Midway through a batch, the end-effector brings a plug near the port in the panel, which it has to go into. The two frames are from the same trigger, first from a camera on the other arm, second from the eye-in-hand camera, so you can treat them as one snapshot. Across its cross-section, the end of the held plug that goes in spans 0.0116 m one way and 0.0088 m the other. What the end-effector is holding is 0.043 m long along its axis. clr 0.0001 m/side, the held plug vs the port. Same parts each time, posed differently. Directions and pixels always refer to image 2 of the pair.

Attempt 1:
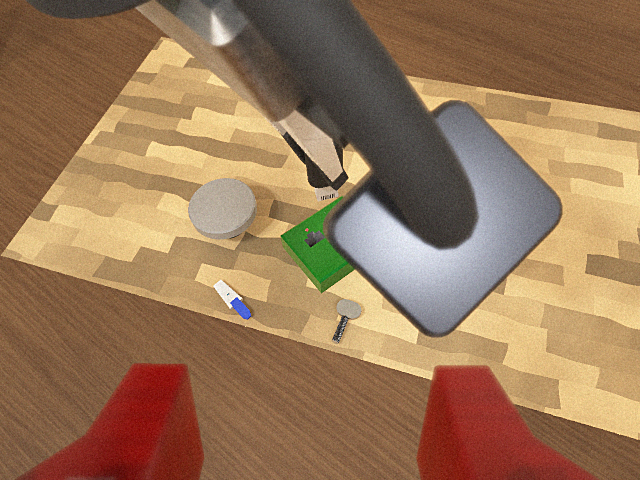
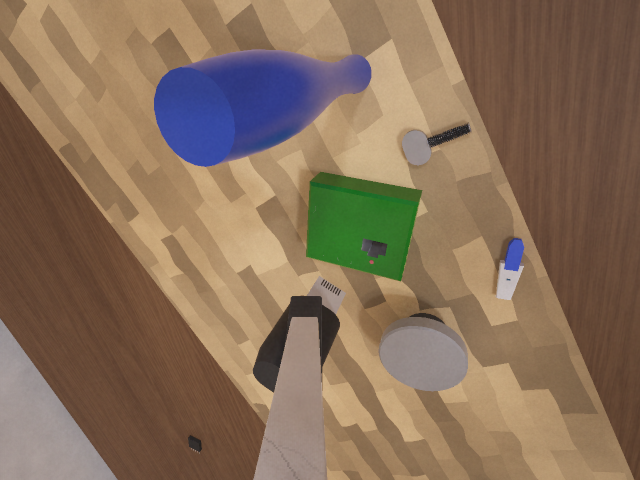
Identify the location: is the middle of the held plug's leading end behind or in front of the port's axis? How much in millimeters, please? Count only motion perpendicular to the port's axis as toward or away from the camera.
in front, 2.9 mm
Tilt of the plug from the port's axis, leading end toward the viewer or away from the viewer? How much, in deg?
0 deg
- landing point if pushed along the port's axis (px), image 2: (359,234)

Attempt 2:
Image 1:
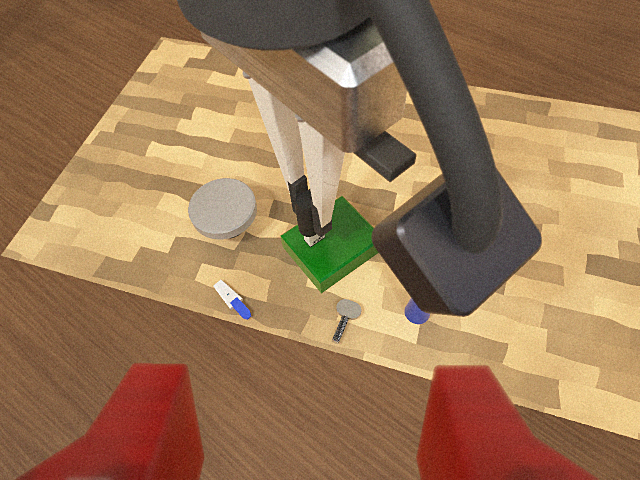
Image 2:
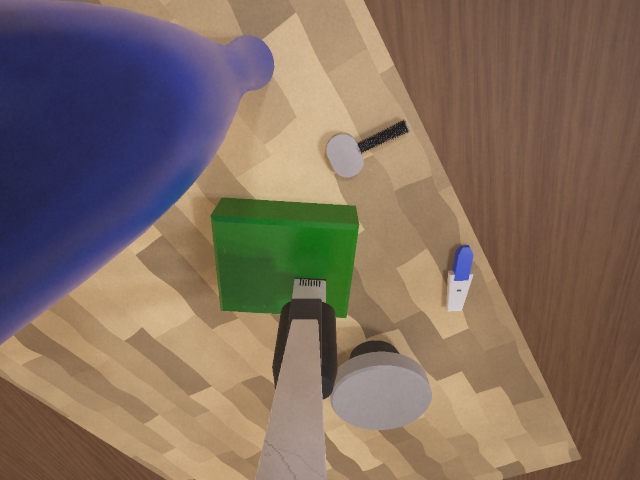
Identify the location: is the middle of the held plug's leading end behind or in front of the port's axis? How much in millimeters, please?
0.0 mm
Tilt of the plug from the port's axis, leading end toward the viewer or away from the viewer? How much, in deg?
0 deg
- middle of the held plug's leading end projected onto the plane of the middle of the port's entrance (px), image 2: (309,285)

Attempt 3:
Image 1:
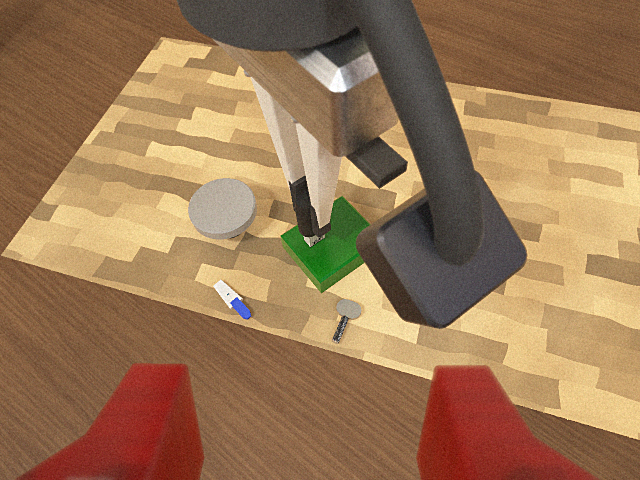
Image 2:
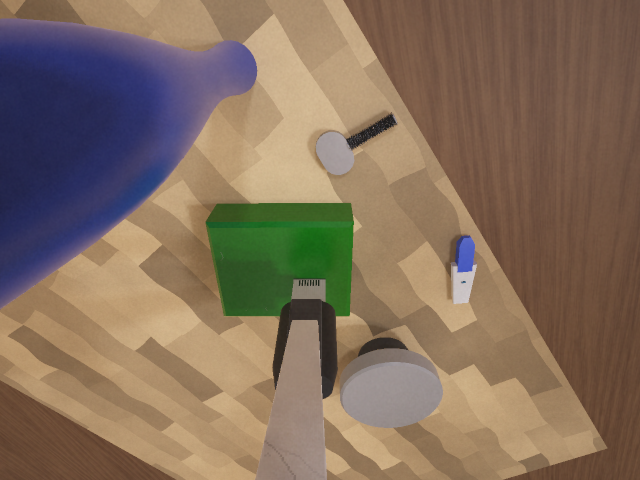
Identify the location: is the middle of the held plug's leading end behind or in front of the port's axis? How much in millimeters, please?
0.0 mm
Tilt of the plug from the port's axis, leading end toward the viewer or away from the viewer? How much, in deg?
0 deg
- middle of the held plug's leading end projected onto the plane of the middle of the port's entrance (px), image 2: (309,285)

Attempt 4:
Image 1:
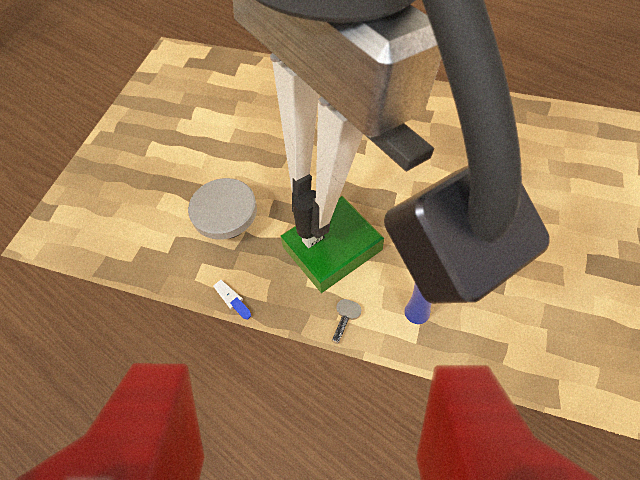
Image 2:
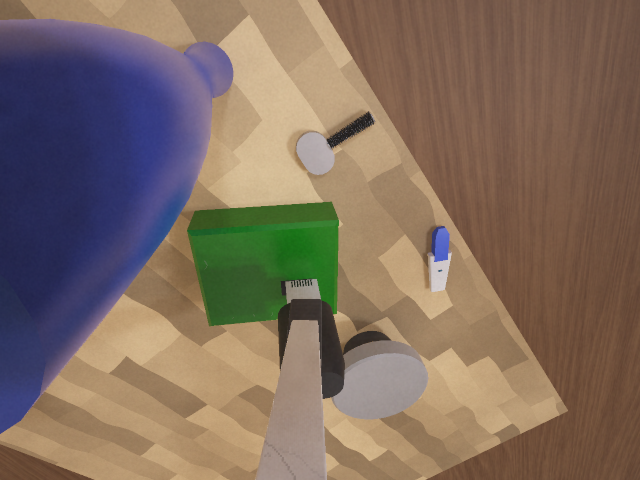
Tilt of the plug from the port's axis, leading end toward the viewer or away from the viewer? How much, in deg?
0 deg
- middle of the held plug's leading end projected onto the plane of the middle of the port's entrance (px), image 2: (301,286)

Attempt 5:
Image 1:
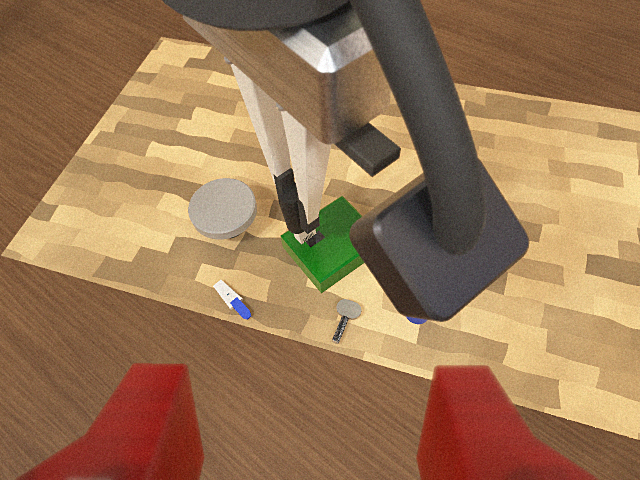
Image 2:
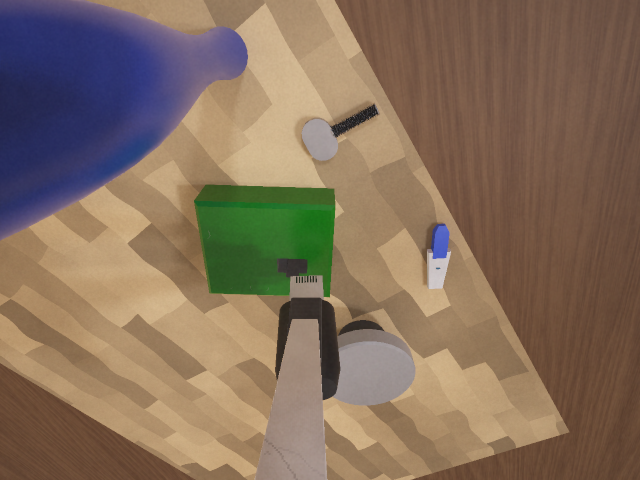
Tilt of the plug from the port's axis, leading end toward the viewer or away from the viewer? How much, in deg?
toward, 3 deg
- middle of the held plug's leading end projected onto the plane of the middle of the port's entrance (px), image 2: (307,267)
